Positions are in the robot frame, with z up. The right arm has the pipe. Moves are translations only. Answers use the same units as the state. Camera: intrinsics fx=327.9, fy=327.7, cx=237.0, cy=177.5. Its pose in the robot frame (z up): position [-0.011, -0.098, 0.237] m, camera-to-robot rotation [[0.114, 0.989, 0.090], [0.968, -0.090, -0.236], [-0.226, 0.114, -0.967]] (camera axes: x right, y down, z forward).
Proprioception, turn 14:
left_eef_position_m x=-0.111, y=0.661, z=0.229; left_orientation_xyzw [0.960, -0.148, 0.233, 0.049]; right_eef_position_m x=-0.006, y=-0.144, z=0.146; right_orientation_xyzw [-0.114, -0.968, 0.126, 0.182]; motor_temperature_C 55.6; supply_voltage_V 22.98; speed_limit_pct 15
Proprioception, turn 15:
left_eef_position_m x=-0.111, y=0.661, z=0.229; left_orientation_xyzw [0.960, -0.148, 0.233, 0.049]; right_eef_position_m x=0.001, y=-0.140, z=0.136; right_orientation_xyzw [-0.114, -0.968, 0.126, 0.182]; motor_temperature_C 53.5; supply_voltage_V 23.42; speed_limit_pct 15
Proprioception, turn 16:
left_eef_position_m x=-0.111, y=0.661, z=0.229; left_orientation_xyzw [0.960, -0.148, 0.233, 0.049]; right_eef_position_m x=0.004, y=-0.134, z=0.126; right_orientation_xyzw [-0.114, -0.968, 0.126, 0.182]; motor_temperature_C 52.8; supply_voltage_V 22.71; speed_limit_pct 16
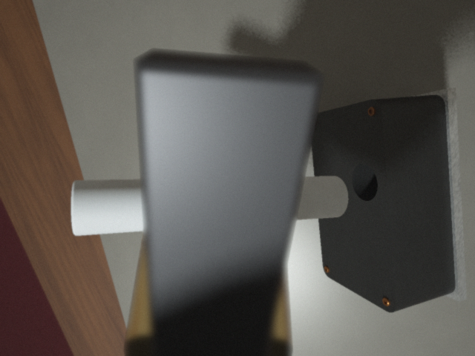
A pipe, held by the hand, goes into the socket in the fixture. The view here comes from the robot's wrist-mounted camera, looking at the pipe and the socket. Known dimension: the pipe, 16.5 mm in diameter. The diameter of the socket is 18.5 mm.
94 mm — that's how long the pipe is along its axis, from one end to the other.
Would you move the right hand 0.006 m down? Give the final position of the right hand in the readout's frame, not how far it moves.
x=0.004, y=-0.134, z=0.120
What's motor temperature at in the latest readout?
52.8 C
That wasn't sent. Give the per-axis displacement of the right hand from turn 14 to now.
x=0.010, y=0.010, z=-0.020
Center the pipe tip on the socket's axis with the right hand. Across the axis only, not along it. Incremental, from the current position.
x=0.000, y=-0.012, z=-0.019
